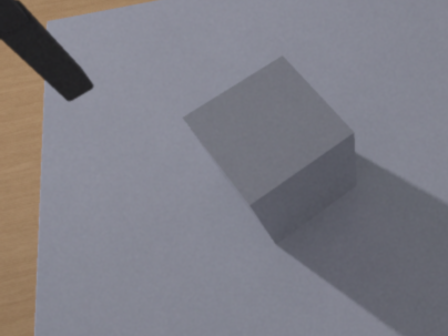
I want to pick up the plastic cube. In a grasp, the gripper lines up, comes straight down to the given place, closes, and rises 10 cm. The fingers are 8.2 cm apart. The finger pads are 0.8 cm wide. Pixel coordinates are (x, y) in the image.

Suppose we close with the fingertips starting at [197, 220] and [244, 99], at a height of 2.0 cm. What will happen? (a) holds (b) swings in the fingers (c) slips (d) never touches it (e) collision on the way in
c
